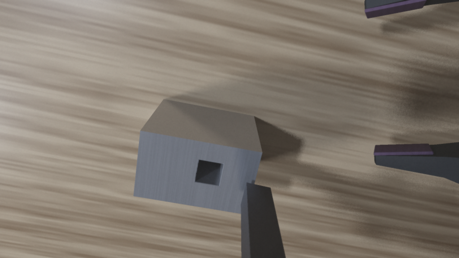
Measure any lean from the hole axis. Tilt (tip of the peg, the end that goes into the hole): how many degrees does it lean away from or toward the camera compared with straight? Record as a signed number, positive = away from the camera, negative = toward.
5°
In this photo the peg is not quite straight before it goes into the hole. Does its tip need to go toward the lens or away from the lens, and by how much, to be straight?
Toward the lens, 5°
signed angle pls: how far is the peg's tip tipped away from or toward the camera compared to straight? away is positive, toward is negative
+5°
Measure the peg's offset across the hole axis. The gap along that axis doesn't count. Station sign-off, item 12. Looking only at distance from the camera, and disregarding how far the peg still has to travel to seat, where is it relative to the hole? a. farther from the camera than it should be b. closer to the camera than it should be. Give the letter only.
a
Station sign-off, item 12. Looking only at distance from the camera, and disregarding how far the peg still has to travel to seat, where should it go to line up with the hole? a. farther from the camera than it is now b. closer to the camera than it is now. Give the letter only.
b
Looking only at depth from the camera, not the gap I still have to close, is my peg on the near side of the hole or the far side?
It's on the far side.
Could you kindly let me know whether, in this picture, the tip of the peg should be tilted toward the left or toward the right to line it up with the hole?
The tip should be tilted toward the left.
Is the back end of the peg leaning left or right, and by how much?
Left, 2°
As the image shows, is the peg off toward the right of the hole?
Yes
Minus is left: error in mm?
22.4 mm
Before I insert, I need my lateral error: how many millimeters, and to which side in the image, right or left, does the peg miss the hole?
22.4 mm, right
